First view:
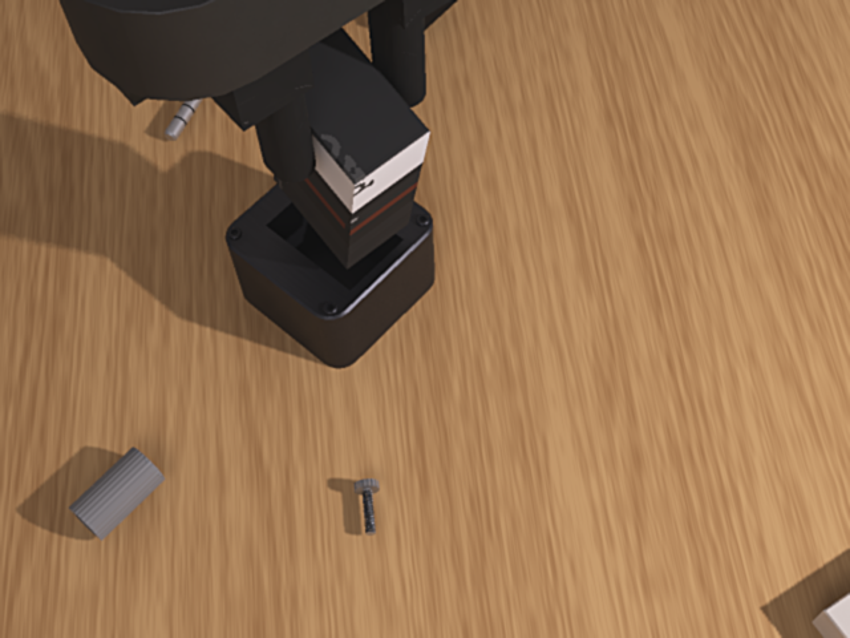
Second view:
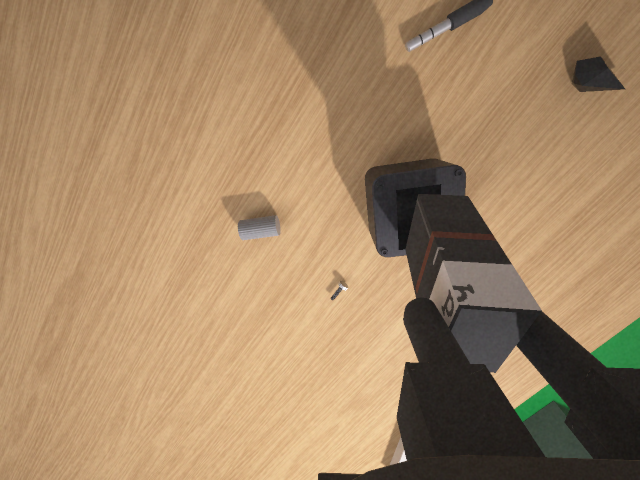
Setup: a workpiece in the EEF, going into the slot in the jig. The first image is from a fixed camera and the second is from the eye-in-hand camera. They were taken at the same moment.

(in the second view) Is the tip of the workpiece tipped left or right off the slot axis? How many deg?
right, 4 deg

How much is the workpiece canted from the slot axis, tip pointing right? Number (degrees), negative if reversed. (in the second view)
+4

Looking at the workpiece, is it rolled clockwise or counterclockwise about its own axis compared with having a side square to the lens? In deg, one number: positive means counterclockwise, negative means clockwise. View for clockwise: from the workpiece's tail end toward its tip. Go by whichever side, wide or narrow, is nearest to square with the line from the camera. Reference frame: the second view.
-29

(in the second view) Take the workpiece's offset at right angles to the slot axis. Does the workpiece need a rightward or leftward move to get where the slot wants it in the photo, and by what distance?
Leftward, 5.4 mm

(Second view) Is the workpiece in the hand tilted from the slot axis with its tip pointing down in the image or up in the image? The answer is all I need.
up

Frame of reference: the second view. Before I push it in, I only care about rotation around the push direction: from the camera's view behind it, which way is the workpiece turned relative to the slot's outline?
Clockwise

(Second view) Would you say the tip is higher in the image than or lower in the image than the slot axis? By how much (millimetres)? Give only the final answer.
higher, 0.8 mm

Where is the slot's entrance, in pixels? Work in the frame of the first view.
(334, 232)

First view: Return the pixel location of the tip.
(341, 202)

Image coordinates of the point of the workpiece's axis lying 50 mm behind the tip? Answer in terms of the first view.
(344, 150)

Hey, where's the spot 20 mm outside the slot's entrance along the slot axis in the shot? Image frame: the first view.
(329, 202)

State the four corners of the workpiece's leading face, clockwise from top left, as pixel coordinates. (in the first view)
(277, 181), (335, 140), (404, 224), (347, 266)

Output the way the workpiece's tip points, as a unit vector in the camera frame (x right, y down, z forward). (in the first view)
[-0.09, 0.25, 0.96]

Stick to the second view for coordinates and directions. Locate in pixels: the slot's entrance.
(419, 218)

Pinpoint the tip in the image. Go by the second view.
(433, 224)

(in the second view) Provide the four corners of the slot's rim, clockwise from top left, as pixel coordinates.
(396, 190), (441, 184), (440, 245), (398, 250)

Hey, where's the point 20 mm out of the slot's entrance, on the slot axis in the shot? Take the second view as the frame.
(428, 228)

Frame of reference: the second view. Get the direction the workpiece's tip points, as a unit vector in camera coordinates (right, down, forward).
[0.10, -0.61, 0.79]

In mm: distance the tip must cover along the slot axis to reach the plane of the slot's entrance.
13.7 mm

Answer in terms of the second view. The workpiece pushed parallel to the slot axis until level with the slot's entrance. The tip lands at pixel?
(426, 217)

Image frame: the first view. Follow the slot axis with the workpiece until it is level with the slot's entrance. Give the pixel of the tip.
(344, 223)

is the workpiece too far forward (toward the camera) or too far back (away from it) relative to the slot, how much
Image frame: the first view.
too far back, 3.4 mm

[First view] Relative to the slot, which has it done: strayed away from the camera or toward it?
away

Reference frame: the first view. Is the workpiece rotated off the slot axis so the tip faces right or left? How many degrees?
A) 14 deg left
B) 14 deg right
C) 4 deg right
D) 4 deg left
D

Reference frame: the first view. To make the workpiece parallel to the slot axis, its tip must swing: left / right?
right
